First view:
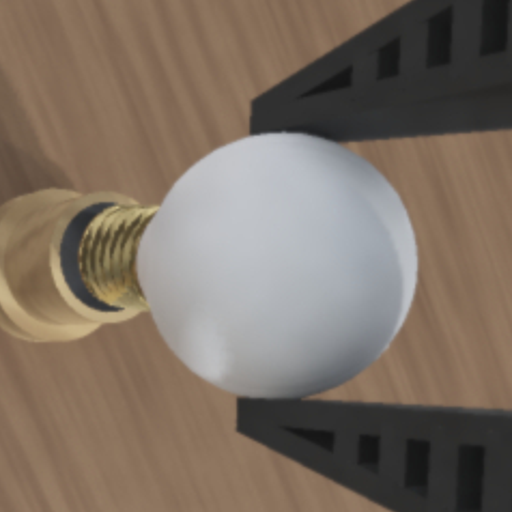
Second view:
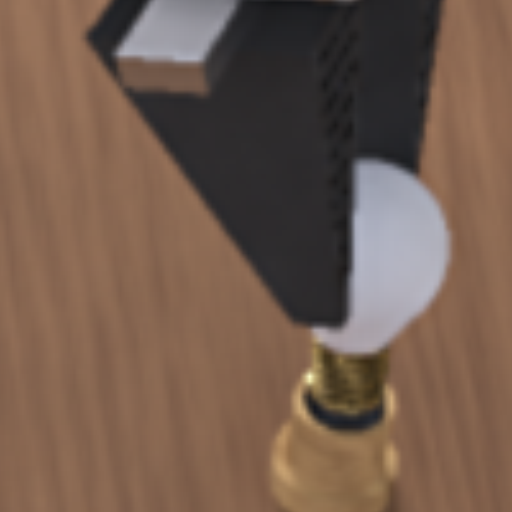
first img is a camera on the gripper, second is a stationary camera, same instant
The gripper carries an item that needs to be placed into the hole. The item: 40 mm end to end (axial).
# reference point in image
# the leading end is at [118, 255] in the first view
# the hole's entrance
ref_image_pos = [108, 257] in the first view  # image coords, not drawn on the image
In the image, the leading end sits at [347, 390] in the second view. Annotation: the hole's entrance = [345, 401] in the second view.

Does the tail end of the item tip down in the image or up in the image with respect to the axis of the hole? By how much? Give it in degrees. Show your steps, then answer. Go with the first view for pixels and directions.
Leading end at [118, 255]
30 mm back along its center line: [296, 269]
If it were straight, that would be at [275, 231]
The difference has a component of 41.8 px down in the image
At about 10.51 px/mm, that's 41.8 / 10.51 = 4.0 mm
Its tail end leans asin(4.0 / 30) = 8° that way, so its leading end points up in the image
Answer: Down, 8 degrees
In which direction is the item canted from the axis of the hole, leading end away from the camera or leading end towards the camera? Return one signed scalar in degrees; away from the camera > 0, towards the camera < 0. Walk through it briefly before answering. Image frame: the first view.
Leading end at [118, 255]
30 mm back along its center line: [296, 269]
If it were straight, that would be at [275, 231]
The difference has a component of 18.3 px away from the camera
At about 8.56 px/mm, that's 18.3 / 8.56 = 2.1 mm
Its tail end leans asin(2.1 / 30) = 4° that way, so its leading end points towards the camera
Answer: -4
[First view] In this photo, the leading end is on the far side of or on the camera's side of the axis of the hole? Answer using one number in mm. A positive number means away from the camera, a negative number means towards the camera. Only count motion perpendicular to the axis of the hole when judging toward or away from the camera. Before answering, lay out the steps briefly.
The first view: leading end at [118, 255], hole at [108, 257]
The second view: leading end at [347, 390], hole at [345, 401]
Let g be the gap along the axis, d the offset away from the first view's camera, and s the offset downward in the first view
s ≈ 0.0 mm
In the first view it looks 1.2 mm out along the axis: 0.49 g + 0.87 d = 1.2
In the second view it looks 1.7 mm out along the axis: 0.68 g + 0.02 d + 0.73 s = 1.7
Solving: g = 2.5 mm, d = 0.0 mm
Answer: 0.0
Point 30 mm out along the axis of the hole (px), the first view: [260, 233]
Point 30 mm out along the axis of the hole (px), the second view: [370, 264]
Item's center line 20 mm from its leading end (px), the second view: [357, 286]
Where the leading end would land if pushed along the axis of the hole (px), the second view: [345, 401]
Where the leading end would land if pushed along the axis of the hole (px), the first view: [108, 257]
